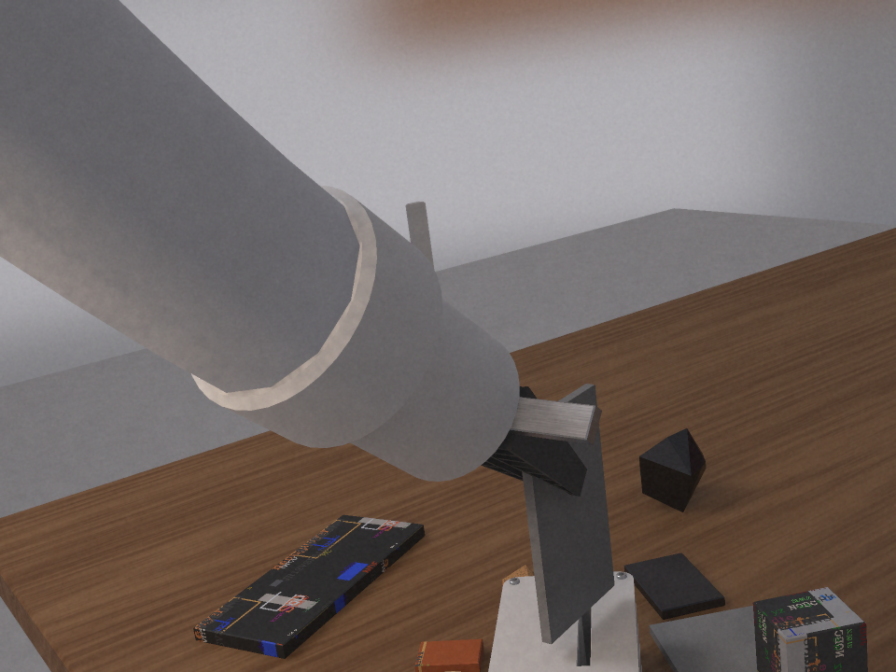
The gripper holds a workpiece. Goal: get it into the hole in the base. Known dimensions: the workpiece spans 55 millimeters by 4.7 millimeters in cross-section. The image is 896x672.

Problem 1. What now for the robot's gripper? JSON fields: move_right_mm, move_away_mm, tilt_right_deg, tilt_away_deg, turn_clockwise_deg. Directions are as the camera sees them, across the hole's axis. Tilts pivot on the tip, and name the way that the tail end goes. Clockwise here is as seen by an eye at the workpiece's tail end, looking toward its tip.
{"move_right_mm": 1.2, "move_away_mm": -1.5, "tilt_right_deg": 0, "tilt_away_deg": 0, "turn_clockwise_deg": -29}
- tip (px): (579, 612)
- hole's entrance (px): (584, 630)
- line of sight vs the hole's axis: 59°
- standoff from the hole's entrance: 7.8 mm
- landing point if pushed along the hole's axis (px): (581, 628)
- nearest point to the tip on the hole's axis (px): (583, 614)
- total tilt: 0°
